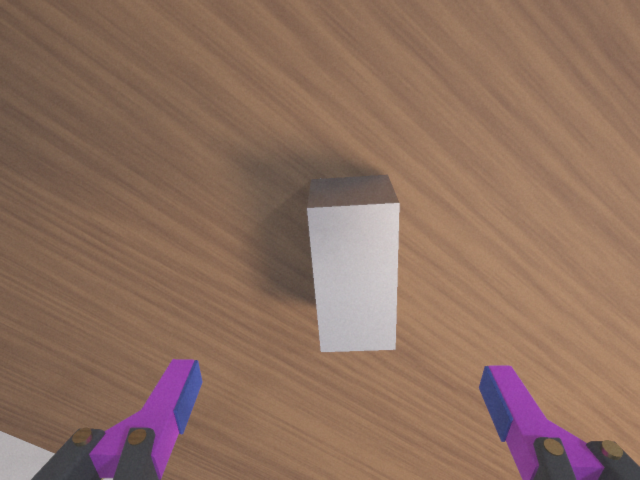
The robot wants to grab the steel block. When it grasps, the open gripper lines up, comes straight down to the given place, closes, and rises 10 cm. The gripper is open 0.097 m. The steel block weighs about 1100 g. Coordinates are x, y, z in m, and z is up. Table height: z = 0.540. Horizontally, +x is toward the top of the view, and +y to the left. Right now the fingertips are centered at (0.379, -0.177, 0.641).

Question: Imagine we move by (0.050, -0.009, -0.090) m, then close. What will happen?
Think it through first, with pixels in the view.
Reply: Open fingertips: (259, 158) and (456, 159)
Their height above the table: 0.011 m
Way in: clear.
Between the pads: nothing. They close 0.006 m to the side of it.
Answer: The fingers miss it, and close on air.

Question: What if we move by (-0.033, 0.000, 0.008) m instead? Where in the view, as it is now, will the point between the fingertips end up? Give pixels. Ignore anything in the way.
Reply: (337, 455)

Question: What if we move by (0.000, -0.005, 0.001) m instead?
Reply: (353, 376)
